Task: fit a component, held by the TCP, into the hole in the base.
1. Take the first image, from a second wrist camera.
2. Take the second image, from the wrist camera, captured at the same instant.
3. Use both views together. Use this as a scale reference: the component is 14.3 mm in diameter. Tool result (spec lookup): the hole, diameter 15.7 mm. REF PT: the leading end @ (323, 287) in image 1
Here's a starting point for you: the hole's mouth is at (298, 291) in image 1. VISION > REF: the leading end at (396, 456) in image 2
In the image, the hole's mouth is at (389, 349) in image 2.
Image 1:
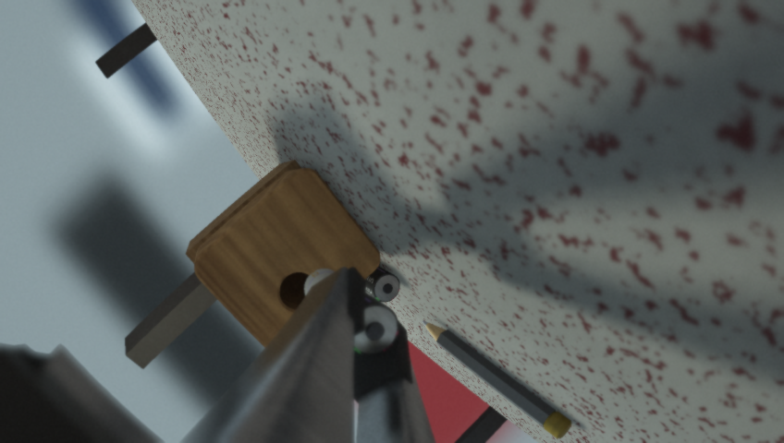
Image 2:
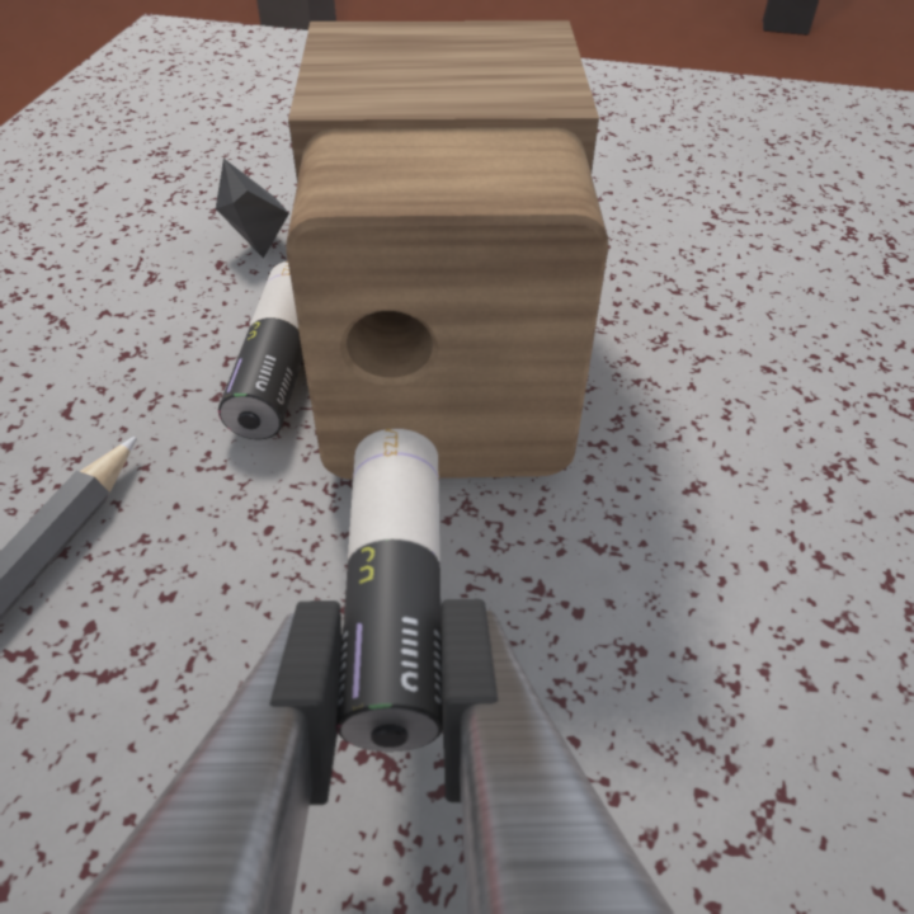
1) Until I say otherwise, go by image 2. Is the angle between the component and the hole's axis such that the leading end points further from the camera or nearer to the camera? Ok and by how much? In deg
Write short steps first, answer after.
Leading end at (396, 456)
50 mm back along its center line: (389, 731)
If it were straight, that would be at (389, 731)
The difference has a component of 0.0 px further from the camera
At about 3.31 px/mm, that's 0.0 / 3.31 = 0.0 mm
Its rear end leans asin(0.0 / 50) = 0° that way
Answer: 0°
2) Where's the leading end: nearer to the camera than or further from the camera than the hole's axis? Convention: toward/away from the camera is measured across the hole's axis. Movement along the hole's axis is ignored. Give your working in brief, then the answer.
Image 2: leading end at (396, 456), hole at (389, 349)
Image 1: leading end at (323, 287), hole at (298, 291)
Let g be the gap along the axis, d the offset away from image 2's camera, and s the offset to the right in image 2
s ≈ 1.8 mm
In image 2 it looks 18.3 mm out along the axis: 0.64 g + 0.77 d - 0.01 s = 18.3
In image 1 it looks 7.6 mm across the axis (right is positive): 1.0 d + 0.06 s = 7.6
Solving: g = 19.6 mm, d = 7.5 mm
Answer: further
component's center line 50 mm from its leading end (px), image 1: (374, 330)
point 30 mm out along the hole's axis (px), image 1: (317, 312)
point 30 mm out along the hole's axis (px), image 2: (385, 472)
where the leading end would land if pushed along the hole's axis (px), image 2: (398, 380)
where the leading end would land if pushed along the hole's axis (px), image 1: (310, 276)
